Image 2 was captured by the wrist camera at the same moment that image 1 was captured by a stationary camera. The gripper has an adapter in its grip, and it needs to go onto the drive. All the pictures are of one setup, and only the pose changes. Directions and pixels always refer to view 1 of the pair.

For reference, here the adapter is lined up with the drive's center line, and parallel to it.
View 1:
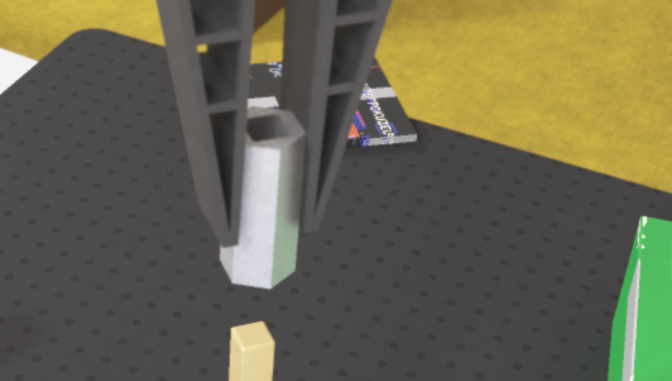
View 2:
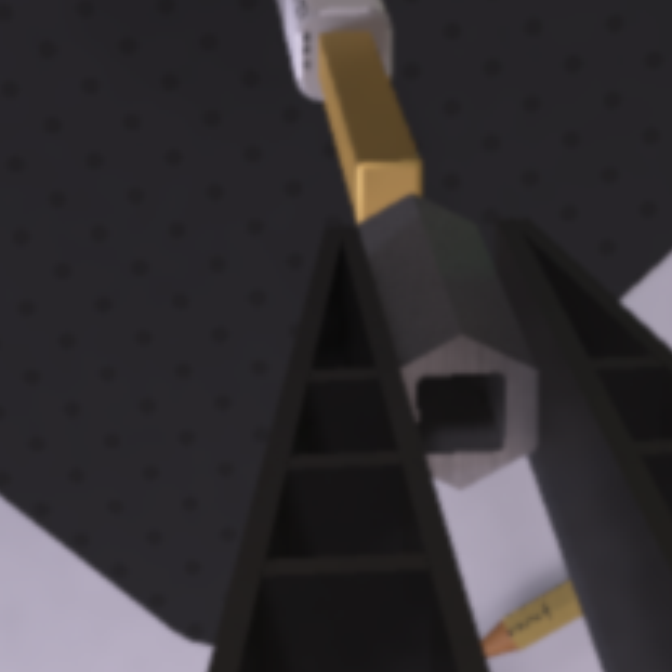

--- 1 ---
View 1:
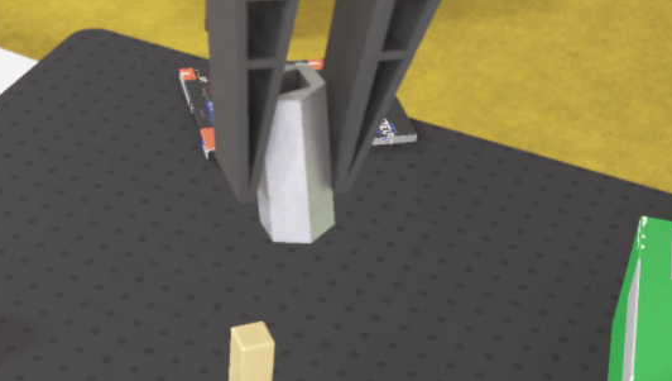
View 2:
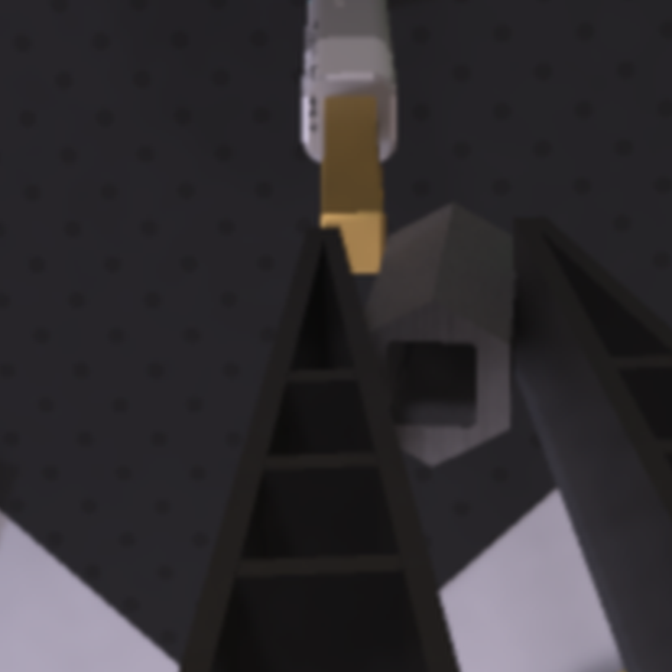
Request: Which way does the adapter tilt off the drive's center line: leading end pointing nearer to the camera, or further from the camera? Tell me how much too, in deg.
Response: 1° nearer
